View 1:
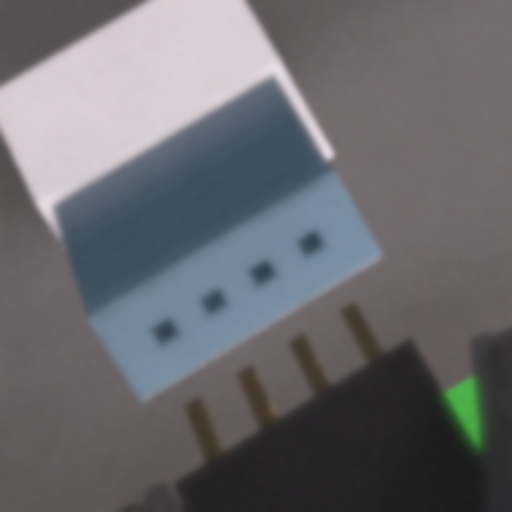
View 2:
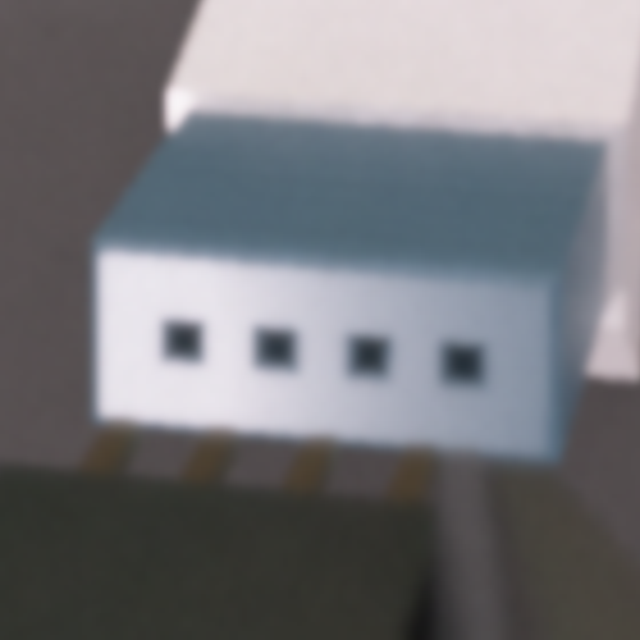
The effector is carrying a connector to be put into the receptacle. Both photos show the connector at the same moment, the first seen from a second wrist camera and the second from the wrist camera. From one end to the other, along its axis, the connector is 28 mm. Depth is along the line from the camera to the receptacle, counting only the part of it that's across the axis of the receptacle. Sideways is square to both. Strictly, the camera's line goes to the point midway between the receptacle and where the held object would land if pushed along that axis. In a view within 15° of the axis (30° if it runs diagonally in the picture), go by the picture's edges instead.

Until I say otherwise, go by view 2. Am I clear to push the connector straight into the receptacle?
Yes. It's lined up and straight, so push it straight in.
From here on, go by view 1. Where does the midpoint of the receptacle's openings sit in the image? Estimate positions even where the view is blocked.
(238, 289)
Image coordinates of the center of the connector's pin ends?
(273, 359)
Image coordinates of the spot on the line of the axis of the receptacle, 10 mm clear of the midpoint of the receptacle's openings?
(275, 367)
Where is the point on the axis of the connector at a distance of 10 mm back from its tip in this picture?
(315, 448)
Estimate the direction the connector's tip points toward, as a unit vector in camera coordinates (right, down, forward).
[-0.27, -0.23, 0.94]
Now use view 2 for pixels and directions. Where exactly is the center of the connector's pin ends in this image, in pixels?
(272, 444)
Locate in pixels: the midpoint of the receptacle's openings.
(321, 353)
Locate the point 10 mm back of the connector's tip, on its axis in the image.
(213, 562)
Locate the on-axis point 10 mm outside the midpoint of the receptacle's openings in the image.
(270, 456)
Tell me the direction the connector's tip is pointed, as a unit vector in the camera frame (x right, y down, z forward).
[0.22, -0.10, 0.97]
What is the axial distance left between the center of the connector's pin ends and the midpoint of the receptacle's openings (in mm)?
9.1
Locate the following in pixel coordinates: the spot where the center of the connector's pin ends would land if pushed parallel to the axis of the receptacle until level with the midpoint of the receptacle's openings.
(319, 351)
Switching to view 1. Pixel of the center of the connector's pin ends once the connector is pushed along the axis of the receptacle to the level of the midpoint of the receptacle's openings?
(240, 289)
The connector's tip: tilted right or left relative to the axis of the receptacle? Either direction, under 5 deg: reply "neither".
neither
